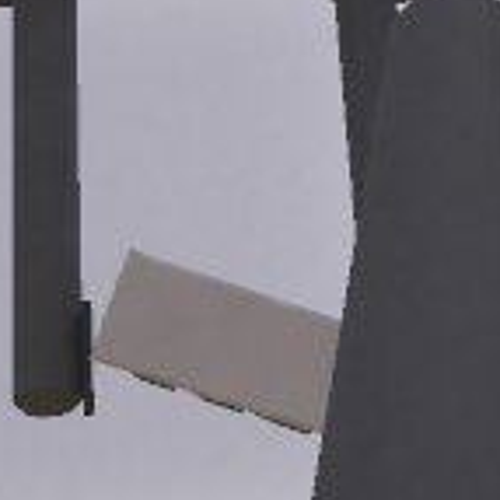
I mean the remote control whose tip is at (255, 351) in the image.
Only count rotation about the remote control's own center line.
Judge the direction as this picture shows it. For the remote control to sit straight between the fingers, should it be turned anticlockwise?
yes

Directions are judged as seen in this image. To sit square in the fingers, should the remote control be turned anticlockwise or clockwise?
anticlockwise
